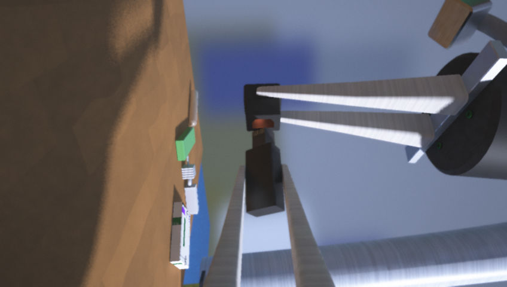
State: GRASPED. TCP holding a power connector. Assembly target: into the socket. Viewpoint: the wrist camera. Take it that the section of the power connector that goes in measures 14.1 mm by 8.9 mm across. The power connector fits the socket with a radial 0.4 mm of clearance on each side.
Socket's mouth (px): [263, 123]
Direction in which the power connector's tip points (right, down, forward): [-0.02, -0.86, 0.52]
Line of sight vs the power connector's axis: 56.7°
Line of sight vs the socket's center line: 52.9°
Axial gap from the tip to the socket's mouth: 4.4 mm
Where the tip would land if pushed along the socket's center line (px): [261, 127]

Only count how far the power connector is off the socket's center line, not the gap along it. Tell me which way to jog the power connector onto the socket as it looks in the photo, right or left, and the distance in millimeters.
Right, 1.2 millimeters

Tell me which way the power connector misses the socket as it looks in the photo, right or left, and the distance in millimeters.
Left, 1.2 millimeters

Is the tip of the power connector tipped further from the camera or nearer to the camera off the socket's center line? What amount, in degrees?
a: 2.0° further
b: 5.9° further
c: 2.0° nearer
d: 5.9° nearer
c

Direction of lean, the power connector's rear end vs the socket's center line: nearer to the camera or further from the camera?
Further

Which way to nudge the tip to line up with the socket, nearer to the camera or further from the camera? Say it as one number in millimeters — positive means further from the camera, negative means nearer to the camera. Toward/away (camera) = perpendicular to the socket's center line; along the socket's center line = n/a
-4.0

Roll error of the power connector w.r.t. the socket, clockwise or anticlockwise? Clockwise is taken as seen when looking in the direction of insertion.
Anticlockwise

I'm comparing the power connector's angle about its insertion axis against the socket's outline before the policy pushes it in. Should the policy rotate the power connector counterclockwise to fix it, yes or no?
No.
